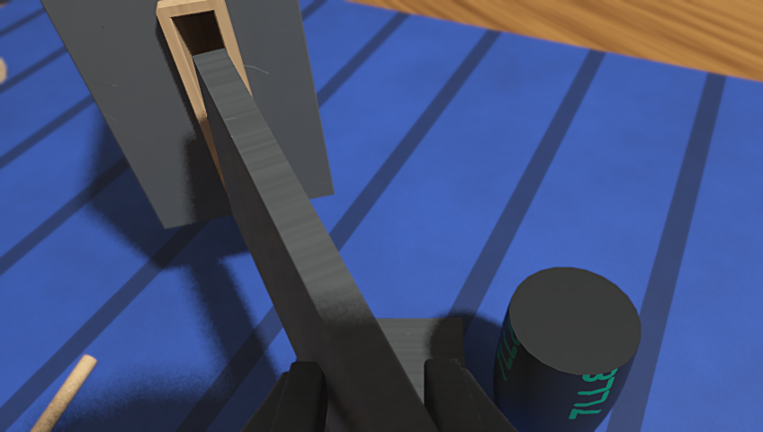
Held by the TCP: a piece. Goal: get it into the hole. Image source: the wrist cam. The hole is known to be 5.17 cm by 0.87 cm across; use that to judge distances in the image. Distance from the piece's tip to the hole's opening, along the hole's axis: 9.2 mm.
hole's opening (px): (227, 116)
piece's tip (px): (229, 143)
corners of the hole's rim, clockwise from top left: (170, 18), (213, 11), (269, 190), (237, 196)
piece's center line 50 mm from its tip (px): (314, 319)
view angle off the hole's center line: 35°
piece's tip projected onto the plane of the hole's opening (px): (228, 119)
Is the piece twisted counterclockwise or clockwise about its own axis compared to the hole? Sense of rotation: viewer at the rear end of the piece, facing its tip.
clockwise
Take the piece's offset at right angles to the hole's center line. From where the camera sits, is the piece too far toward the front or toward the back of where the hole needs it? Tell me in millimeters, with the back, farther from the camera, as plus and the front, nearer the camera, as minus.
+0.9 mm
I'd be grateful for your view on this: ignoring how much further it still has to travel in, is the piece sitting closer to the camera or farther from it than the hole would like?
farther
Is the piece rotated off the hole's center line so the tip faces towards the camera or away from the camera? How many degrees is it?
towards, 4°
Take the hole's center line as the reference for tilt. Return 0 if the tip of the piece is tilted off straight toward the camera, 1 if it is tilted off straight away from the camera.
0
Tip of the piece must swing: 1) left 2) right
2
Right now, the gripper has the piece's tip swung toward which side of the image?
Left
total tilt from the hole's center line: 16°
